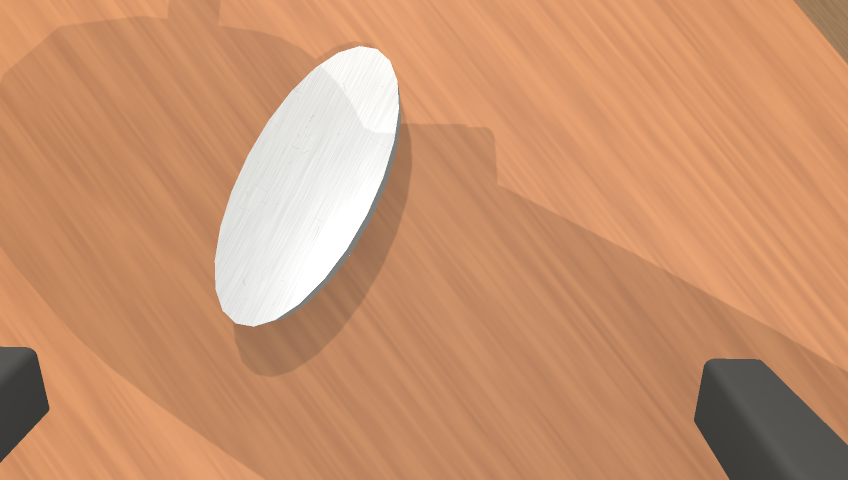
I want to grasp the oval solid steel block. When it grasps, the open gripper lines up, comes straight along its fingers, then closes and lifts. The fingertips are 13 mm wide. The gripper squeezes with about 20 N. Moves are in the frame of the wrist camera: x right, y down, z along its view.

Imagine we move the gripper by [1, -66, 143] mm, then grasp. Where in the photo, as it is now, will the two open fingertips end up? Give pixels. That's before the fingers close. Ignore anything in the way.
[265, 127] and [541, 130]

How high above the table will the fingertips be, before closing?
9 mm

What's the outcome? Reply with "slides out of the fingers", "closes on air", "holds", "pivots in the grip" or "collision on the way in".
collision on the way in
